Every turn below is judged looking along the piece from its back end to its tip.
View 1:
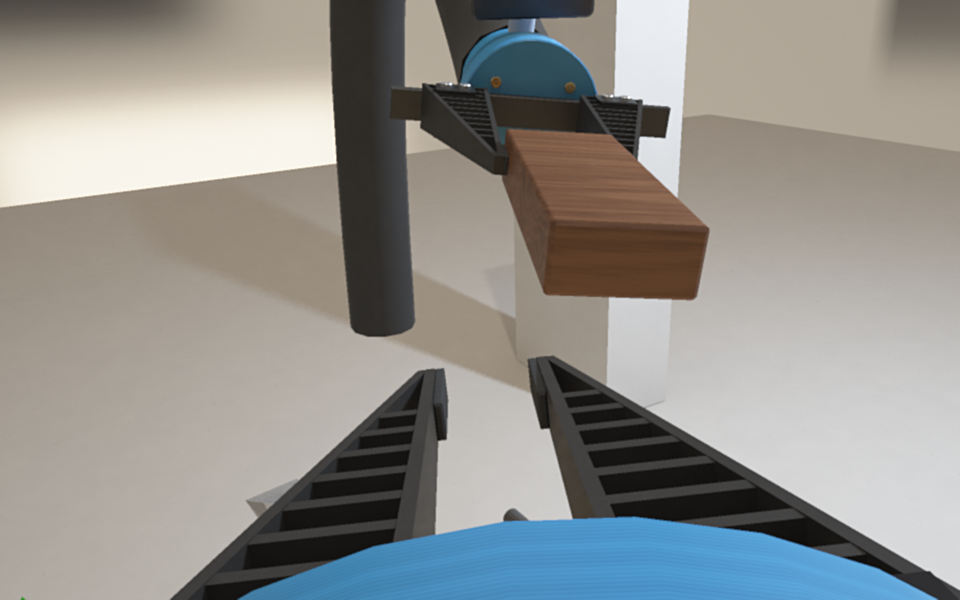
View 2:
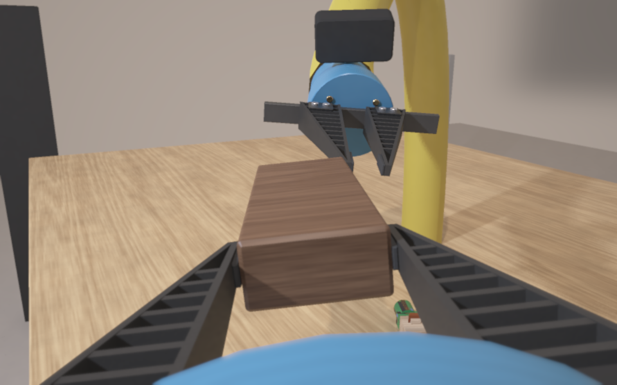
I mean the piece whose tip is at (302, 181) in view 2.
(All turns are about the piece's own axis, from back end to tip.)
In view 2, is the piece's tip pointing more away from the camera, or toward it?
Away

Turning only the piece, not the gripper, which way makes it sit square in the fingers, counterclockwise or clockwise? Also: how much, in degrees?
Counterclockwise, 0.6 degrees
